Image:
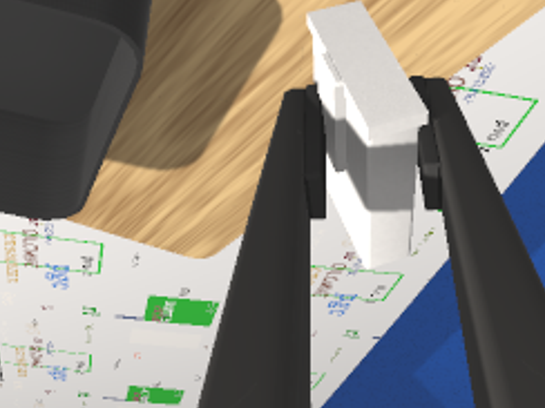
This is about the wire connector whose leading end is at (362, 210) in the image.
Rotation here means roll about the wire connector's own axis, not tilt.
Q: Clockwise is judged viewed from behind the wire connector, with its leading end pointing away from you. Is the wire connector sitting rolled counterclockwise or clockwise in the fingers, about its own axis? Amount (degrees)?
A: 18.0° counterclockwise
